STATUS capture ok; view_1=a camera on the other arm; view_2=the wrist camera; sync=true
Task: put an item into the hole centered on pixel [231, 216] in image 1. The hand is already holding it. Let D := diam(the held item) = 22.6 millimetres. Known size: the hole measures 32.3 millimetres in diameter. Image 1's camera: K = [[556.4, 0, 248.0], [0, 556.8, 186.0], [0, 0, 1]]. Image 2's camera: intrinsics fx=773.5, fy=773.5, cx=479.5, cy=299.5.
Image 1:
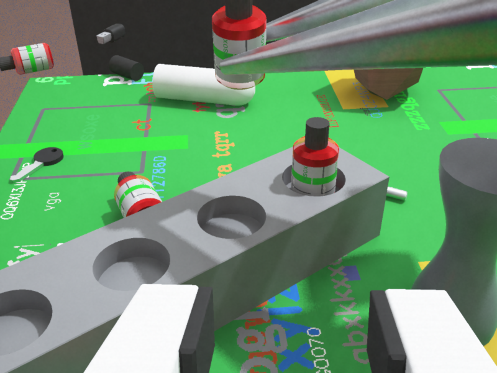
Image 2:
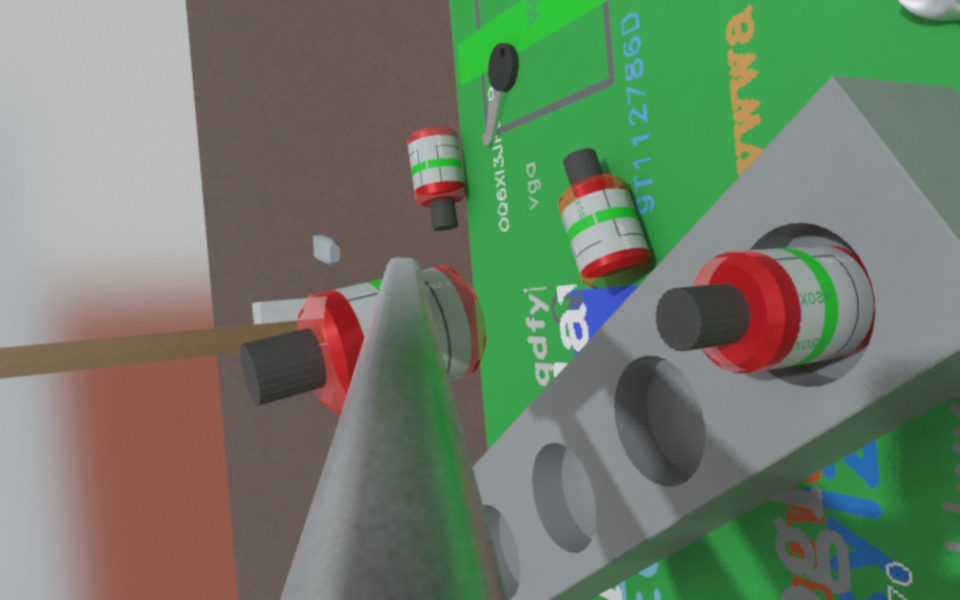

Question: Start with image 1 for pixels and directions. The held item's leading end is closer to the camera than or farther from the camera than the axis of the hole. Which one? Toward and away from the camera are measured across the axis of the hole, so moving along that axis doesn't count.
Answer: farther
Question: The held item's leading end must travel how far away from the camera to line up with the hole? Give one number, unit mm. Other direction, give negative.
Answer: -30.4
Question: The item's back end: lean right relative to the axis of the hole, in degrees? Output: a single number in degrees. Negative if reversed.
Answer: 0
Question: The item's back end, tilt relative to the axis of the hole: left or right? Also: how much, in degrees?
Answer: 0°
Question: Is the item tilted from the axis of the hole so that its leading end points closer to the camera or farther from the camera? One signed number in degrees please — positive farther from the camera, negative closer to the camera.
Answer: 8
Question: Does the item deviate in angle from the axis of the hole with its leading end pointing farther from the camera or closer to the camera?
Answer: farther
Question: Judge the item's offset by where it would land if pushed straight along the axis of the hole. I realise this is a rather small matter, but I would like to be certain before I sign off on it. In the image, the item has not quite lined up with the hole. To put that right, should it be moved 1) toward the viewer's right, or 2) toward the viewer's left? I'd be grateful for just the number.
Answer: 2
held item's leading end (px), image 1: (240, 78)
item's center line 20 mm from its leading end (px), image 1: (239, 38)
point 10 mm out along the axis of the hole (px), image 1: (231, 198)
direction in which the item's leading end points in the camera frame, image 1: [0.01, 0.73, 0.69]
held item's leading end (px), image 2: (462, 318)
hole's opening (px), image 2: (656, 420)
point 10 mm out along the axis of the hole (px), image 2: (624, 427)
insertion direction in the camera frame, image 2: [0.87, -0.08, 0.49]
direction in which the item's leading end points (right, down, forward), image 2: [0.85, -0.22, 0.47]
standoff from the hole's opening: 55.3 mm
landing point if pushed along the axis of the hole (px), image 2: (667, 297)
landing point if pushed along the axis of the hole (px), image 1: (242, 178)
